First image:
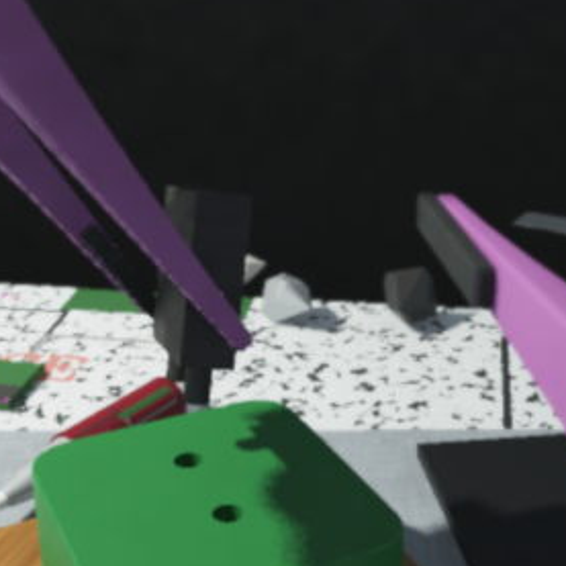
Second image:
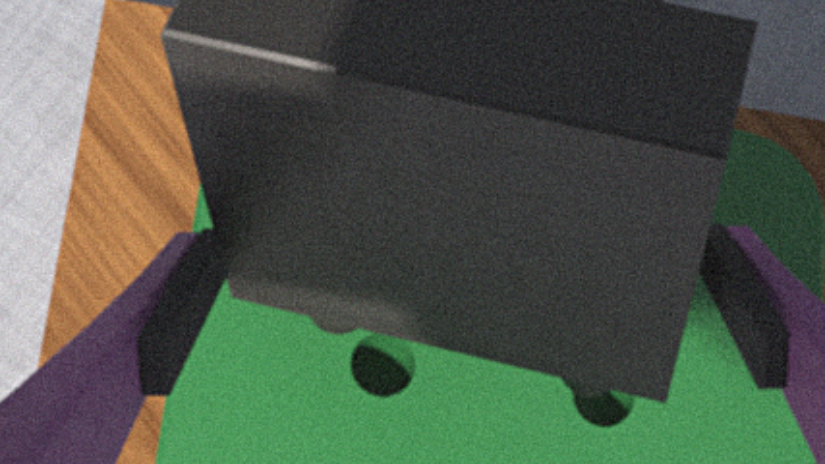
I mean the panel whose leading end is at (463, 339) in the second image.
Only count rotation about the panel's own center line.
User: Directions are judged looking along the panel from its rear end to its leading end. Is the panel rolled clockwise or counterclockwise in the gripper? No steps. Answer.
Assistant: clockwise

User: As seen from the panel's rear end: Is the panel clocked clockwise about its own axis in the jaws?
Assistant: yes
